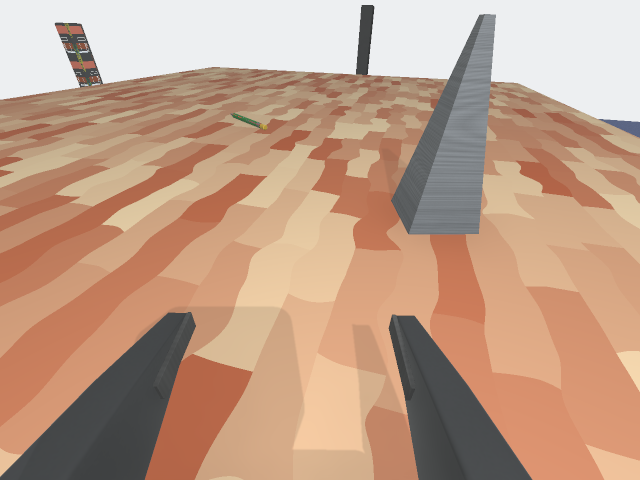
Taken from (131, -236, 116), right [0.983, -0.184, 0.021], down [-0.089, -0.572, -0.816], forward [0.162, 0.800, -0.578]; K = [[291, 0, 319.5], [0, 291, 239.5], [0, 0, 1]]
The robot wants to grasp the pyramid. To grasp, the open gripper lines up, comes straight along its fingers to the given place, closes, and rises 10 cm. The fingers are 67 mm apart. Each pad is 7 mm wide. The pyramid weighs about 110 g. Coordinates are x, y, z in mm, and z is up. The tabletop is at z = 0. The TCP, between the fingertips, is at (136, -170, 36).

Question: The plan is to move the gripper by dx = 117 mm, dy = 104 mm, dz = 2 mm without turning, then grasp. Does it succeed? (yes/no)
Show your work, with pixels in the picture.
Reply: Open fingertips: (397, 175) and (493, 176)
Their height above the table: 38 mm
Way in: clear.
The fingers overlap it by 10 mm from their tips.
Width at the pads: 38 mm
Once gripped, the pads press on it about 10° from head-on.
Weight: about 110 g
Center of mass: (443, 173)
The pads can hold that.
Answer: yes
